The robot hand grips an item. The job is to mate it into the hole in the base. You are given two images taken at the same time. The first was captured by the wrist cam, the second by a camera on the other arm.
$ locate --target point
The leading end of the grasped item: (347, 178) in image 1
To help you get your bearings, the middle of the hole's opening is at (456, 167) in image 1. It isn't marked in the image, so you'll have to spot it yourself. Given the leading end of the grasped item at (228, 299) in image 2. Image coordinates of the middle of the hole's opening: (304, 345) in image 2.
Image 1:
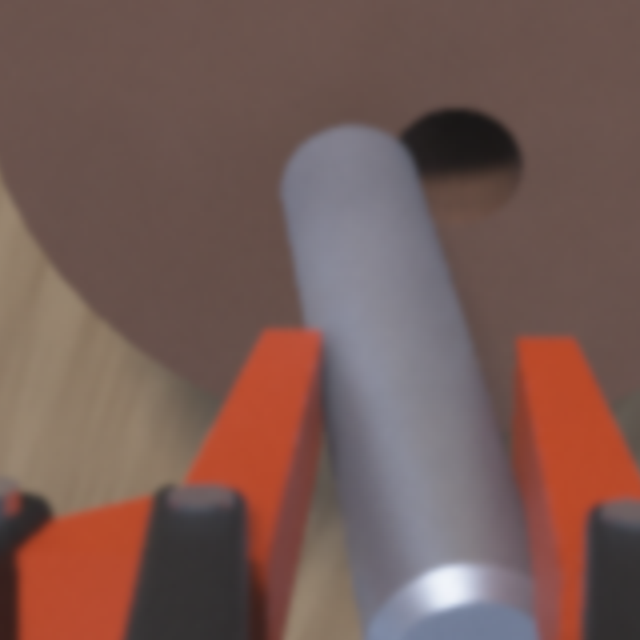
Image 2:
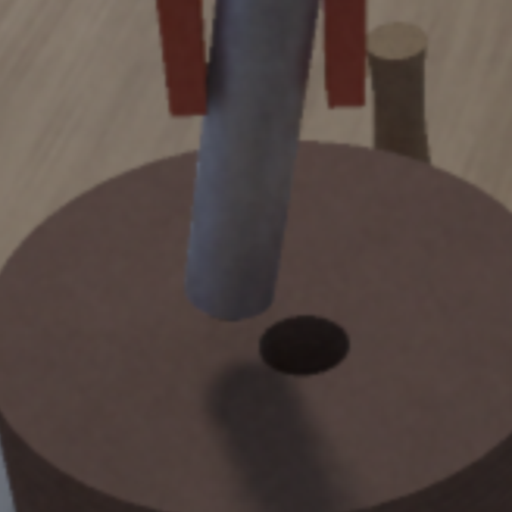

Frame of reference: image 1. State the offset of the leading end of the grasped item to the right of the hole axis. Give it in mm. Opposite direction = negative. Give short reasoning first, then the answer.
Tip at (347, 178), hole at (456, 167)
Gap along the axis ≈ 9.5 mm
Pushed straight in, it lands at (351, 142)
Its miss has a component of 105.9 px left
Scale that way ≈ 7.73 px/mm
Offset = 105.9 / 7.73 = 13.7 mm
So: -13.7
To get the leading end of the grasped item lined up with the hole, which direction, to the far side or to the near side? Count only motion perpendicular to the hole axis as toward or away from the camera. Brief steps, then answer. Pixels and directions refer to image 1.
Image 1: tip at (347, 178), hole at (456, 167)
Image 2: tip at (228, 299), hole at (304, 345)
Let g be the gap along the axis, d the offset away from image 1's camera, and s the offset to the right in image 1
s ≈ -13.7 mm
In image 1 it looks 1.3 mm out along the axis: 0.49 g + 0.87 d + 0.06 s = 1.3
In image 2 it looks 9.2 mm out along the axis: 0.76 g - 0.65 d - 0.01 s = 9.2
Solving: g = 9.5 mm, d = -2.9 mm
So: Far side
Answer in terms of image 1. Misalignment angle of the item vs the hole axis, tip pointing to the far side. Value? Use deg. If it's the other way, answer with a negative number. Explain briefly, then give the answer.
If it were straight, the item would be seen about 30° from end-on
It's seen about 30° from end-on
Its tail end leans 30 - 30 = 0°
So: 0
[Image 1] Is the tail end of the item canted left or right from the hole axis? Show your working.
Tip at (347, 178)
50 mm back along its center line: (407, 418)
If it were straight, that would be at (322, 425)
The difference has a component of 85.1 px right
At about 10.03 px/mm, that's 85.1 / 10.03 = 8.5 mm
Its tail end leans asin(8.5 / 50) = 10° that way, so its tip points left
So: Right
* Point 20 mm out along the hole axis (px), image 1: (456, 248)
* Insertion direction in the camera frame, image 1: [0.06, -0.52, 0.85]
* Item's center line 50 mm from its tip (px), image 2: (259, 61)
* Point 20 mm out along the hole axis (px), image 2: (300, 260)
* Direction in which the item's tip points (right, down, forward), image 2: [-0.13, 0.69, 0.71]
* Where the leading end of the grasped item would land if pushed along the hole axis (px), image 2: (231, 337)
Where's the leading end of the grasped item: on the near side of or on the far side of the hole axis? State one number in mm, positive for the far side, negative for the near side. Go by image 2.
3.4
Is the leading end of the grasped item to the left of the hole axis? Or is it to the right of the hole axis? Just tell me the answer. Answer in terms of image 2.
Left
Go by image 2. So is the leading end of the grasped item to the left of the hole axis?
Yes
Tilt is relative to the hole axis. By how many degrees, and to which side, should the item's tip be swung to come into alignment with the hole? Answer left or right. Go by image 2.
10 degrees, right
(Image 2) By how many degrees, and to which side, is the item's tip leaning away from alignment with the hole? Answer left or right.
10 degrees, left
